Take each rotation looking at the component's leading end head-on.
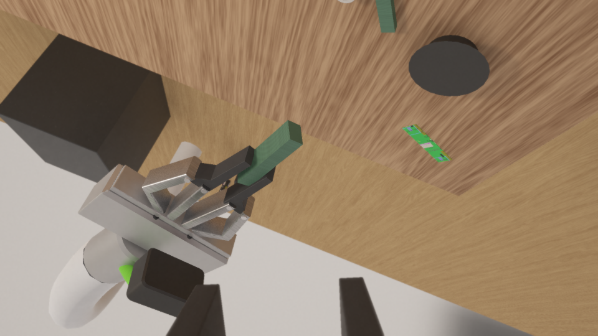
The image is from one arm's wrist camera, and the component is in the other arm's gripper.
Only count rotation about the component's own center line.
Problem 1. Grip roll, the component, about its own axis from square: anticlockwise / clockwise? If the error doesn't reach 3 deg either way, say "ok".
anticlockwise
